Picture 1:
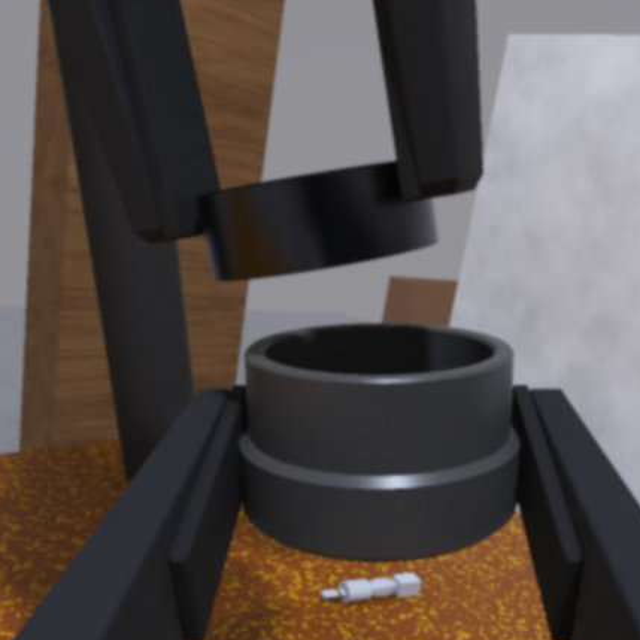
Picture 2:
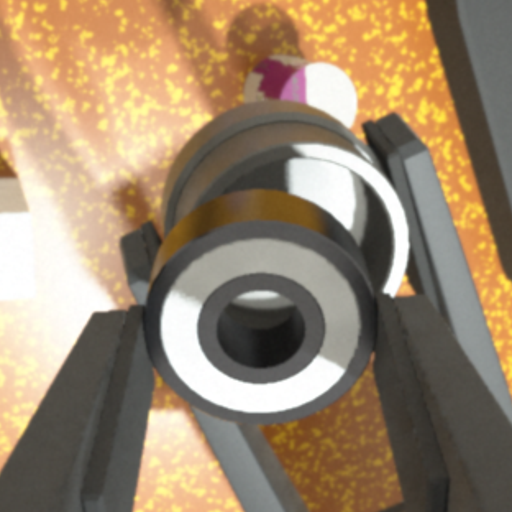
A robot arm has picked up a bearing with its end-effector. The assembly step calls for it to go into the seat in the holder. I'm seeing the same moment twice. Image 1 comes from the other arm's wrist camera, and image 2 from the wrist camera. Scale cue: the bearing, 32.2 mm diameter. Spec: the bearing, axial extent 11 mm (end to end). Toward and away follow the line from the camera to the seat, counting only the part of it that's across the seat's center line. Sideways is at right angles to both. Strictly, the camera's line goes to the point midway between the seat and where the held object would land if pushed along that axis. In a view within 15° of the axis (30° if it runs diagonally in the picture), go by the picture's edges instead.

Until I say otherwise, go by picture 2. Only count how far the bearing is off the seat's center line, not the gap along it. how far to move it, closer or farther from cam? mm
farther, 3.2 mm
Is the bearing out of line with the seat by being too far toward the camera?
Yes
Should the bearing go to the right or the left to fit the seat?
It should go to the right.
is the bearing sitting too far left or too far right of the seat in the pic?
too far left
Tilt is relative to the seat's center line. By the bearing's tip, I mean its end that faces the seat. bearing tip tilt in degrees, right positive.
9
